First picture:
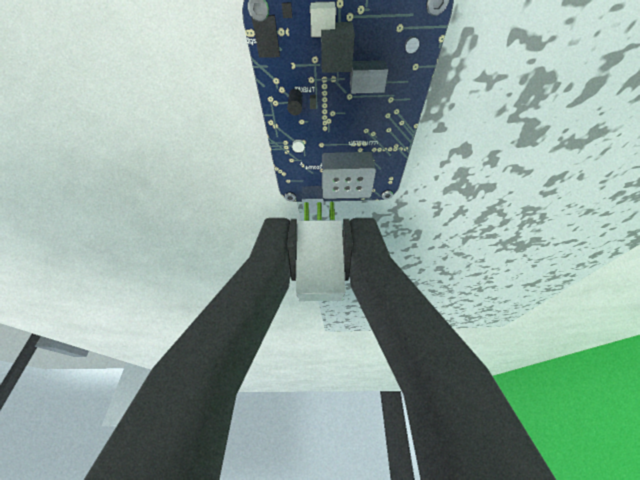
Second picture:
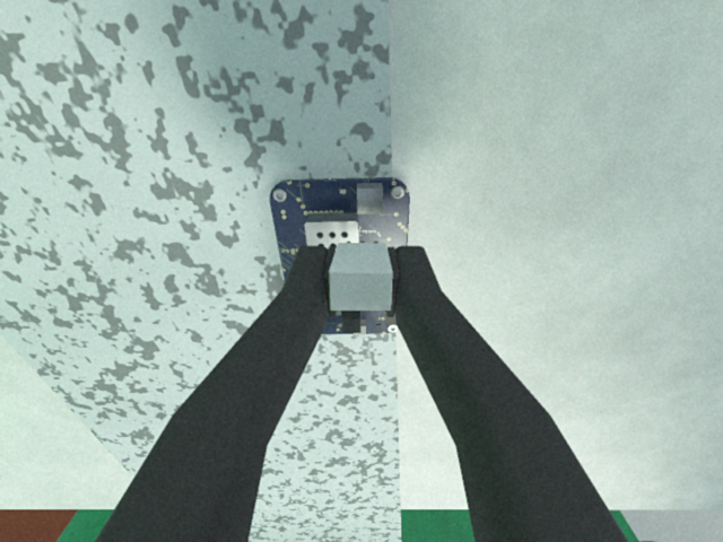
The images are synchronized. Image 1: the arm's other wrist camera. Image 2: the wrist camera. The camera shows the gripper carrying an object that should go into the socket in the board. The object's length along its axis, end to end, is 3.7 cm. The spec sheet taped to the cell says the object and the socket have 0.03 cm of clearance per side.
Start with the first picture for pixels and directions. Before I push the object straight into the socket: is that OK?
No. Swing the object's tail end 9.2 degrees closer to the camera, pivoting on its tip. Shift the object 12.4 mm right. Then slide it straight in.
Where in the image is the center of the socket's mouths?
(347, 184)
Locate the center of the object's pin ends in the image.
(319, 206)
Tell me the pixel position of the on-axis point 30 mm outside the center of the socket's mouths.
(353, 241)
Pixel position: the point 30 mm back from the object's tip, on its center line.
(320, 277)
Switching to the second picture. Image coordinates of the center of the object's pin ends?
(362, 250)
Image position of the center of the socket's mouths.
(332, 240)
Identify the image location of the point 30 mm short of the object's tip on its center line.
(361, 281)
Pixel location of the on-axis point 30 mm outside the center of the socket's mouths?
(324, 279)
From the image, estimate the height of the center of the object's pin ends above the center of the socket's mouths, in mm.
11.5 mm
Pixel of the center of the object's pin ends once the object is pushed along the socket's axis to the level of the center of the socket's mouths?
(362, 237)
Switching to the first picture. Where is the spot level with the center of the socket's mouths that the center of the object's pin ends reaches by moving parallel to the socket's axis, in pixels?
(319, 187)
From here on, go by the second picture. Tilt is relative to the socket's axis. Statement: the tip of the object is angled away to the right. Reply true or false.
true
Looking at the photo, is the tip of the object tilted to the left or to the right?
To the right.
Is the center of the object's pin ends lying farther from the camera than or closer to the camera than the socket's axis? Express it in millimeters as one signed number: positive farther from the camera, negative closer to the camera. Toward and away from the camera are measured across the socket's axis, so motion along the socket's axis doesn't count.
-3.0
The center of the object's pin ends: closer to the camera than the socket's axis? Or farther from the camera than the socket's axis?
closer
